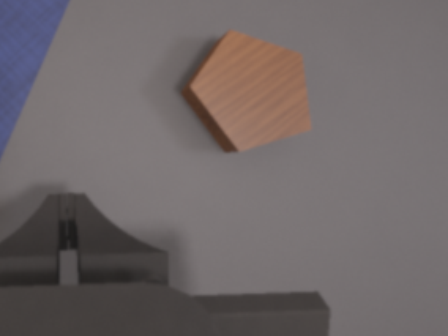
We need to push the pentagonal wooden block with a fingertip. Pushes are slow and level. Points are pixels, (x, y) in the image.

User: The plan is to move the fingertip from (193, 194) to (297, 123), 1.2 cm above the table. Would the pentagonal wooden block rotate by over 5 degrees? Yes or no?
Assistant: Yes
